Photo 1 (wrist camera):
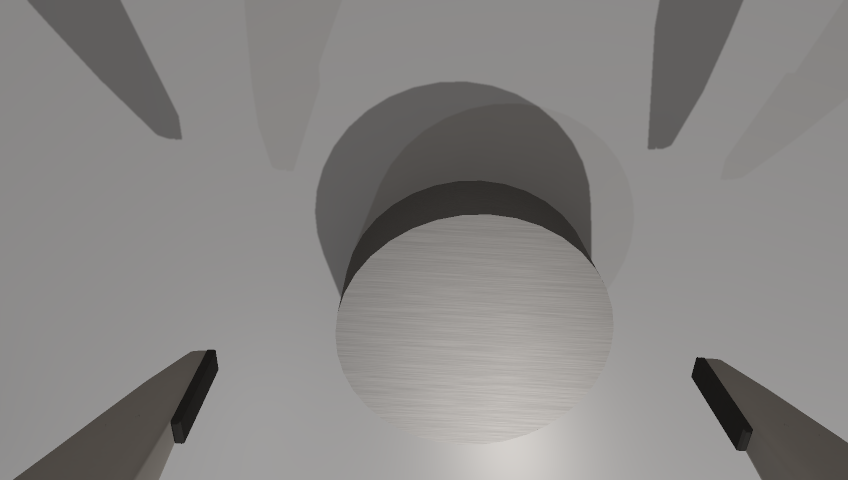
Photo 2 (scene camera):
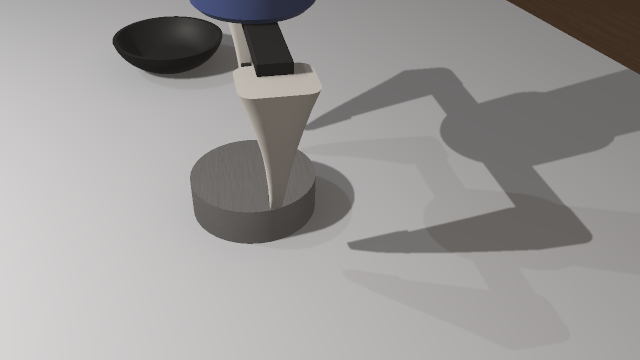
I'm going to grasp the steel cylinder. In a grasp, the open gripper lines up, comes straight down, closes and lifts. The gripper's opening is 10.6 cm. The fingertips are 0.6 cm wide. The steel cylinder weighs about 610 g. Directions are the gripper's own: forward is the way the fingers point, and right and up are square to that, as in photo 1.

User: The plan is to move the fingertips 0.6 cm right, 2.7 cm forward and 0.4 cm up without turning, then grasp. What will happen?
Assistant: It's held firmly, and lifts cleanly.
